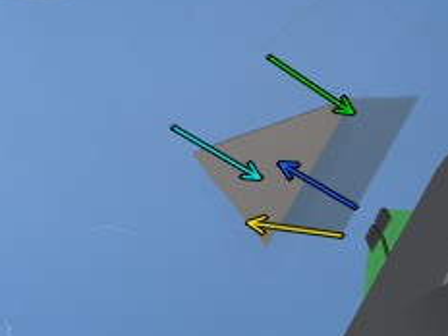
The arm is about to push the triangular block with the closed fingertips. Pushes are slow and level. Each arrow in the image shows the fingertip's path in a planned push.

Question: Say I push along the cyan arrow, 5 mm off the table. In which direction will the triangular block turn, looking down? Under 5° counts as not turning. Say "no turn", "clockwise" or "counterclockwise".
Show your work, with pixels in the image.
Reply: The push goes from (173, 127) to (259, 177).
In the image, it goes mostly right.
The center of mass is at (272, 161).
The push's line passes below the center of mass.
Pushing right, below the center of mass, turns it counterclockwise.
Answer: counterclockwise
